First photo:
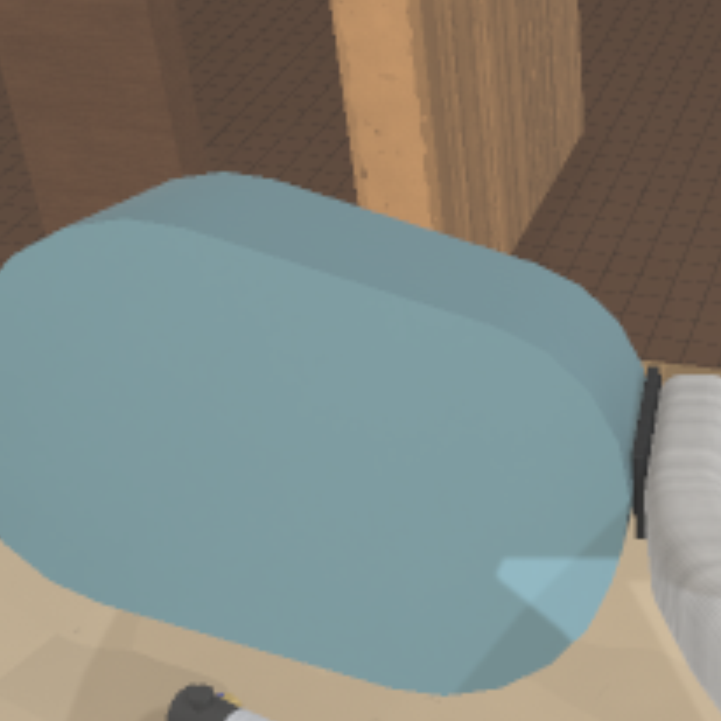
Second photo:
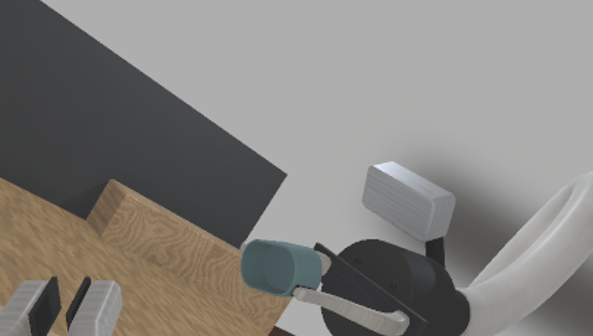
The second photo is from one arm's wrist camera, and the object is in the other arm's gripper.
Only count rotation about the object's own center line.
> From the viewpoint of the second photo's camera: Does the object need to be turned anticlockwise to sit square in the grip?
No
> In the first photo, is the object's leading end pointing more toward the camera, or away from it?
Away
